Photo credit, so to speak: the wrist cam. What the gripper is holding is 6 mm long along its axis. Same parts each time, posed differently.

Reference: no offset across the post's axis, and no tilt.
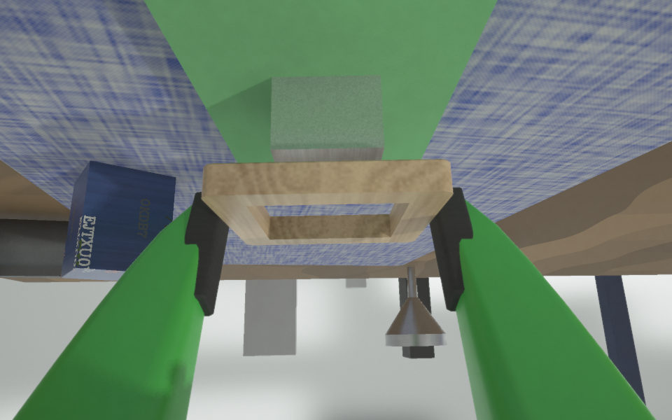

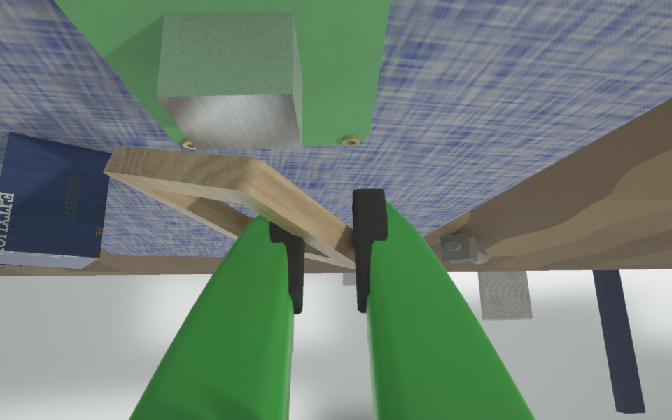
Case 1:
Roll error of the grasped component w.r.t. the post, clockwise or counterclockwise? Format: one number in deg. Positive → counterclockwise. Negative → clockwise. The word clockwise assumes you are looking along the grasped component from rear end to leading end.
31
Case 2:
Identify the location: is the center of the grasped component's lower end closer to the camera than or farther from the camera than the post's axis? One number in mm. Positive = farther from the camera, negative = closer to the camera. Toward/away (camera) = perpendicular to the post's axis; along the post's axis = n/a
16
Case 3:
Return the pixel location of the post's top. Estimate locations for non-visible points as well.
(238, 125)
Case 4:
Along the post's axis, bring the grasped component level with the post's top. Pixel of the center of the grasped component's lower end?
(252, 156)
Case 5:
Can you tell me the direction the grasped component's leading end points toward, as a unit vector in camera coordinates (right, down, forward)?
[0.32, -0.91, 0.26]
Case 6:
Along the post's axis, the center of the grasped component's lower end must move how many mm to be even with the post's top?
11 mm

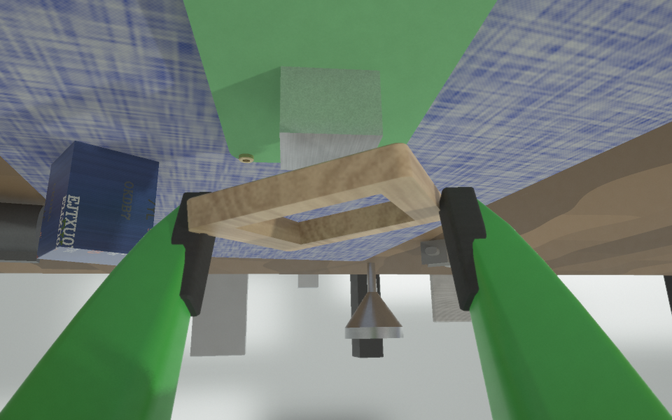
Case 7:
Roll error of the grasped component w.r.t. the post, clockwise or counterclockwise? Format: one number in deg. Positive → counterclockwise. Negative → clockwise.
28
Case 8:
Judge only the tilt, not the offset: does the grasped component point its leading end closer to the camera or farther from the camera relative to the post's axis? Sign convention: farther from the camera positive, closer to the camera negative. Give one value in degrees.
-1
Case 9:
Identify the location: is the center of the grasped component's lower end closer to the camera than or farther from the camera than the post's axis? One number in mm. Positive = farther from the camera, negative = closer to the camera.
-8
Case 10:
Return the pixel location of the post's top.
(327, 154)
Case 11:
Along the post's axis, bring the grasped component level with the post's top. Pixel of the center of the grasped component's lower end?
(328, 141)
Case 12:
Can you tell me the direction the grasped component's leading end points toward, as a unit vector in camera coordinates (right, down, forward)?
[-0.14, -0.96, 0.24]
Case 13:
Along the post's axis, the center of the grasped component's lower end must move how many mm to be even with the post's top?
14 mm

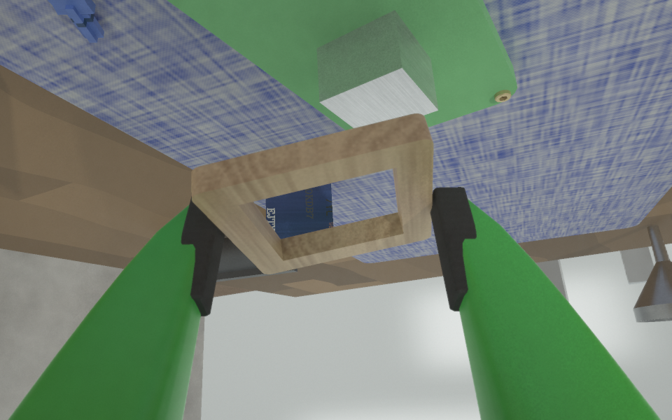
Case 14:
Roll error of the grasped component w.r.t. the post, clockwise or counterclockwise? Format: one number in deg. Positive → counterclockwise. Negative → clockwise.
-24
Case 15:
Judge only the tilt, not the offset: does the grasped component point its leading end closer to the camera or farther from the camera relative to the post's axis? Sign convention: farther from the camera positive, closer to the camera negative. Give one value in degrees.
9
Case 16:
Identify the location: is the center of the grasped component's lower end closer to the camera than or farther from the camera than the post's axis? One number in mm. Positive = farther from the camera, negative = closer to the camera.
-11
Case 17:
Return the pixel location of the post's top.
(380, 106)
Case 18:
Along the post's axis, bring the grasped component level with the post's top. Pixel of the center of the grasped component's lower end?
(321, 89)
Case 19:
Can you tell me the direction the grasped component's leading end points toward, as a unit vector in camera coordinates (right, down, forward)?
[-0.16, -0.87, 0.47]
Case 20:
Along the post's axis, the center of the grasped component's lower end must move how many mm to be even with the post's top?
29 mm

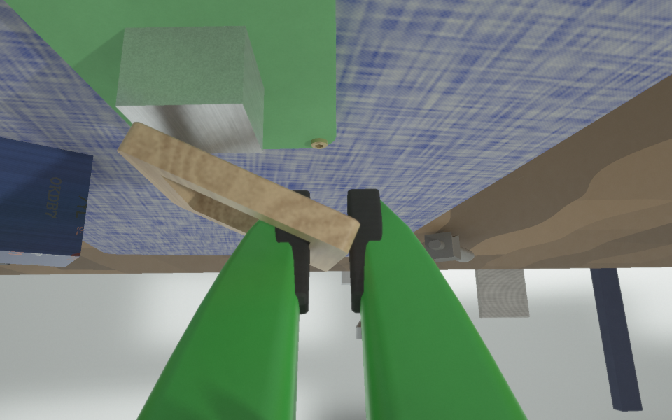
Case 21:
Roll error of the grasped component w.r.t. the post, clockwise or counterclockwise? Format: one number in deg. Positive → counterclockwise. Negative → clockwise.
-7
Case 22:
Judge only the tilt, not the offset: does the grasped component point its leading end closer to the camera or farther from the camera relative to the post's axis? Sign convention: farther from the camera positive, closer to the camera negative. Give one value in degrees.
-7
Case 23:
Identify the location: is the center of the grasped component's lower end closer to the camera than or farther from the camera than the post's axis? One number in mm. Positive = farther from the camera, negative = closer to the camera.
8
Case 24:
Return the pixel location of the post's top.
(197, 132)
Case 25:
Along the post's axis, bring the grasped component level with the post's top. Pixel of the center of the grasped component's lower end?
(256, 150)
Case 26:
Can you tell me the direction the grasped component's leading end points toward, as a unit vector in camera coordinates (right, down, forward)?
[0.40, -0.89, 0.24]
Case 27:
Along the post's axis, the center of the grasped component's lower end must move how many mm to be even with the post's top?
12 mm

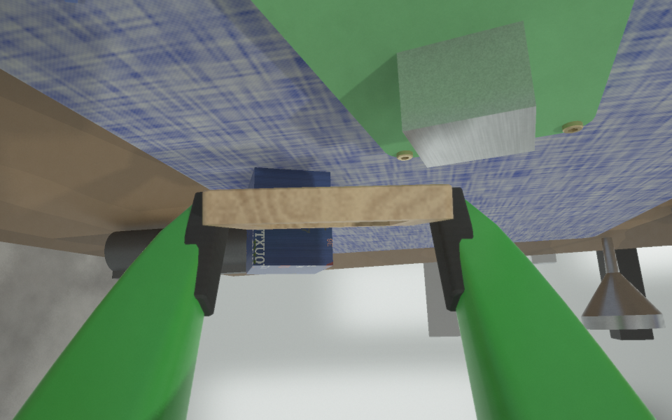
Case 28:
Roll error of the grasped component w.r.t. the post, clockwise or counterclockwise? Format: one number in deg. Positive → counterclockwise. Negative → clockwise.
-23
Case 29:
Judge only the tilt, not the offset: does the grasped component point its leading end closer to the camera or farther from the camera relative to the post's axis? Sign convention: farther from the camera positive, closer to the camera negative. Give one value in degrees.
-10
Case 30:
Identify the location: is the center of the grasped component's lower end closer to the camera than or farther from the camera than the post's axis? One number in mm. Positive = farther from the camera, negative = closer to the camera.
8
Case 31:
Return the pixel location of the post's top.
(472, 141)
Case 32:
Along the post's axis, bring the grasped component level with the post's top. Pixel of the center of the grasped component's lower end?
(327, 166)
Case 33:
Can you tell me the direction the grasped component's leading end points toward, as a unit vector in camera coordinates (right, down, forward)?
[-0.03, -1.00, 0.06]
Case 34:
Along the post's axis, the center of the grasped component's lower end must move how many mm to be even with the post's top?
8 mm
